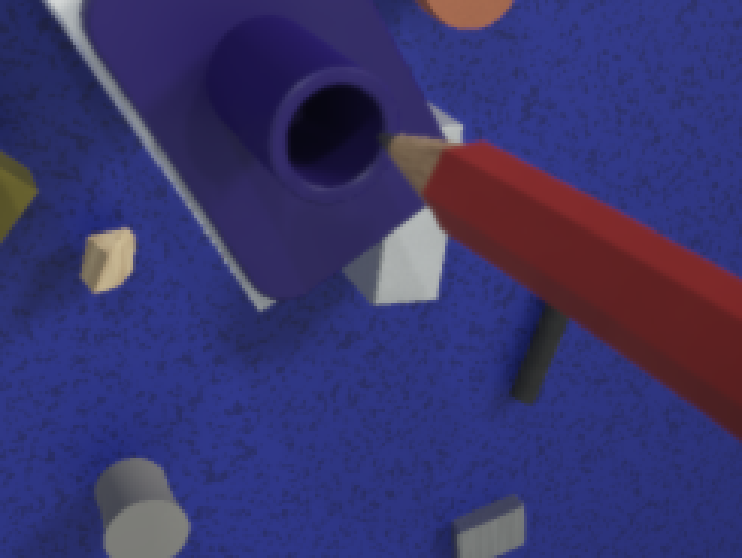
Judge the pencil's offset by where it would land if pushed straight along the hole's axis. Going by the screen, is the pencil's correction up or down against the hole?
The correction is down on the screen.
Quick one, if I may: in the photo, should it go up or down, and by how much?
Down, 2 mm
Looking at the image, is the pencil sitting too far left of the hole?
No
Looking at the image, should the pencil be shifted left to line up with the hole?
Yes
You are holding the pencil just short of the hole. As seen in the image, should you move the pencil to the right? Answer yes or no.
No
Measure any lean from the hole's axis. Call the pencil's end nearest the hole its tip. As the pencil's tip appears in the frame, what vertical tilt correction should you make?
Tip tilted up
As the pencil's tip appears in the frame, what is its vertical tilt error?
Tip tilted down
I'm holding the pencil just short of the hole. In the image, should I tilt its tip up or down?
Up
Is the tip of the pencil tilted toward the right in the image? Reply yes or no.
no
